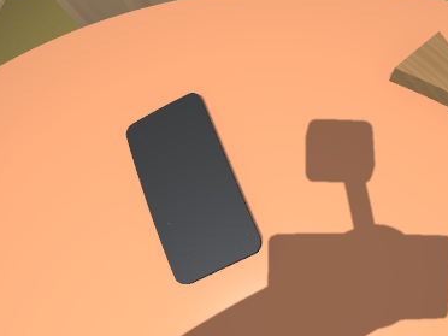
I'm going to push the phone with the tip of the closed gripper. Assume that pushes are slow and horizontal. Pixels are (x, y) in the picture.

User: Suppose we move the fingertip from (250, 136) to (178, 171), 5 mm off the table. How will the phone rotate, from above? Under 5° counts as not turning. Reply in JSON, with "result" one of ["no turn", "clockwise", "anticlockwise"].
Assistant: {"result": "anticlockwise"}

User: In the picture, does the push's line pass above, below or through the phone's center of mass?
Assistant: Above it

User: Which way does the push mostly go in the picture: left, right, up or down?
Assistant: left
